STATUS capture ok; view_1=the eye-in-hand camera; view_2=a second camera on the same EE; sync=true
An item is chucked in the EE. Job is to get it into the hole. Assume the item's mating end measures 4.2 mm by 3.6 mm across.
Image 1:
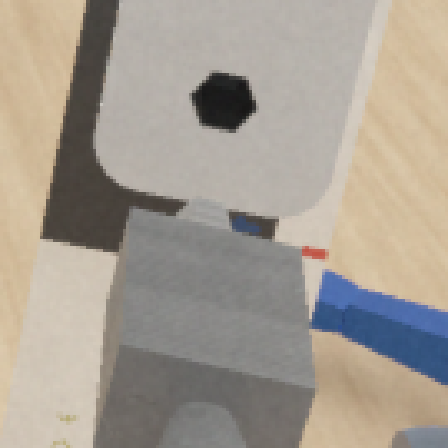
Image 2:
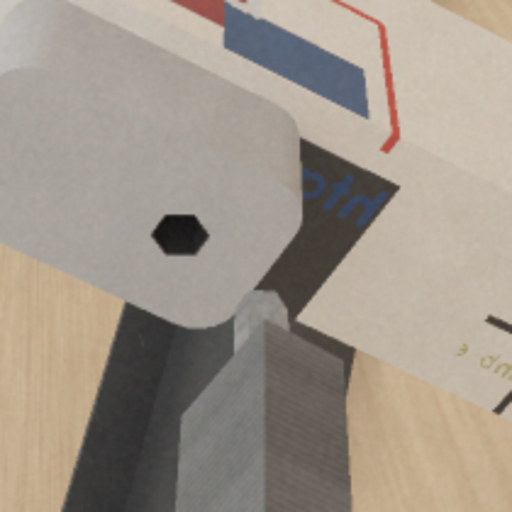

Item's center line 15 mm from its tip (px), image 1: (203, 312)
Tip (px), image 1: (203, 222)
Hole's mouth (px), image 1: (223, 102)
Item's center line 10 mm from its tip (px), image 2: (261, 399)
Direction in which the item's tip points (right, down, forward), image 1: [-0.02, -0.39, 0.92]
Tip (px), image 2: (261, 307)

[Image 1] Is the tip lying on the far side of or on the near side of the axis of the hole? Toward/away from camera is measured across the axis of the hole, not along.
Far side
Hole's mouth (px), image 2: (180, 235)
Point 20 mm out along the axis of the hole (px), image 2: (168, 421)
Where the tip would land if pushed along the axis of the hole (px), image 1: (204, 199)

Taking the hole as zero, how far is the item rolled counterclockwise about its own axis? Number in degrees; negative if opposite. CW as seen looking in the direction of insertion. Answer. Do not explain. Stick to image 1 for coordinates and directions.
-3

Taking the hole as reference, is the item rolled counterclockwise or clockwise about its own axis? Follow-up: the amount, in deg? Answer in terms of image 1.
3 deg clockwise
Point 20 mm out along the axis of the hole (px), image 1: (221, 211)
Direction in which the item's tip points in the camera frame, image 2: [0.07, -0.45, 0.89]
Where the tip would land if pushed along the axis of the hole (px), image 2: (261, 271)
